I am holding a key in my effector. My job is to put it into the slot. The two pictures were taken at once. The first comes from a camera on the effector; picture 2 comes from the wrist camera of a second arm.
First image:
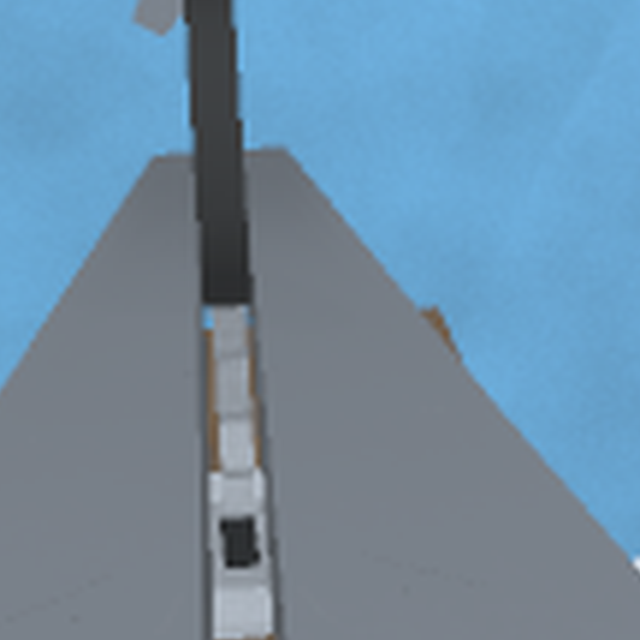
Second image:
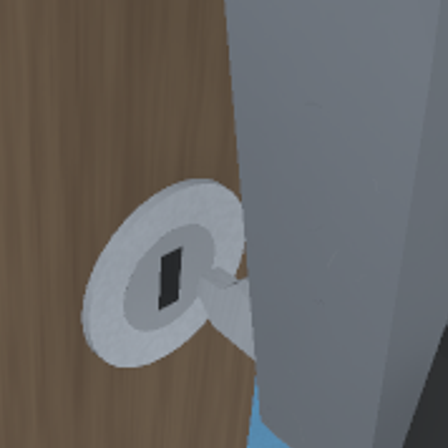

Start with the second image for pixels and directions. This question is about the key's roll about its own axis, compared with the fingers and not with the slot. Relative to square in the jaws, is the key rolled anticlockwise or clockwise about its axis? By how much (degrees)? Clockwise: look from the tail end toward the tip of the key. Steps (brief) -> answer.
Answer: Across its tip, its midline runs from (198, 283) to (216, 274)
Square in the fingers, that would run from (198, 283) to (216, 274)
So it's rolled about 0°
So: 0°
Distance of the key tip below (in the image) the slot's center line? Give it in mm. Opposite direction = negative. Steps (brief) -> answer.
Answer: Tip at (207, 278), slot at (169, 278)
Gap along the axis ≈ 5.6 mm
Pushed straight in, it lands at (171, 252)
Its miss has a component of 22.2 px toward the top of the picture
Scale that way ≈ 9.46 px/mm
Offset = 22.2 / 9.46 = 2.3 mm
So: -2.3
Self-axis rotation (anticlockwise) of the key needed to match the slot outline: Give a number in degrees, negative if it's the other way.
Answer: 3
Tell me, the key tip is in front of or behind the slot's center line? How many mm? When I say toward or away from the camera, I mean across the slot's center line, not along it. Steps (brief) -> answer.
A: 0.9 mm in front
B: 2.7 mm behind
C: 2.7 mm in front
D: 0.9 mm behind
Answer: The second image: tip at (207, 278), slot at (169, 278)
The first image: tip at (240, 504), slot at (239, 542)
Let g be the gap along the axis, d the offset away from the second image's camera, and s the offset downward in the second image
s ≈ -2.3 mm
In the second image it looks 3.1 mm out along the axis: 0.83 g + 0.56 d + 0.01 s = 3.1
In the first image it looks 0.2 mm across the axis (right is positive): -0.7 d + 0.72 s = 0.2
Solving: g = 5.6 mm, d = -2.7 mm
So: C
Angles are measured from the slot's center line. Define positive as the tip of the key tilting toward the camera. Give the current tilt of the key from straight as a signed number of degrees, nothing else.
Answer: 3
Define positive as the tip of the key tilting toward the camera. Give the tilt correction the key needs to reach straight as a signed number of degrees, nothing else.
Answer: -3
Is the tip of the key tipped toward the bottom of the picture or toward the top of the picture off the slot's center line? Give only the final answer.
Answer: up
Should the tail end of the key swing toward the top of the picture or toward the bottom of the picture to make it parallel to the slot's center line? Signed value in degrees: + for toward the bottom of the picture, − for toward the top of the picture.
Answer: -3
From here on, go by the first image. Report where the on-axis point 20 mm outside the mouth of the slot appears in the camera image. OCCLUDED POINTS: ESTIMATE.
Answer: (227, 321)
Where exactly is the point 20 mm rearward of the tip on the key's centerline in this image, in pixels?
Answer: (225, 268)
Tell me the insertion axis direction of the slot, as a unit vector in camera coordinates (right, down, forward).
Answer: [0.04, 0.98, 0.20]
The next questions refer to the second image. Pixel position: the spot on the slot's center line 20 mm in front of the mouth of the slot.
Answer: (303, 377)
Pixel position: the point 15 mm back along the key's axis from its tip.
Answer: (311, 362)
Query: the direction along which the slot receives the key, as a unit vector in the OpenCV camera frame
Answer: [-0.64, -0.56, 0.53]
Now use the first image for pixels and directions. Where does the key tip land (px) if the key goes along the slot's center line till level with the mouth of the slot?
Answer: (243, 566)
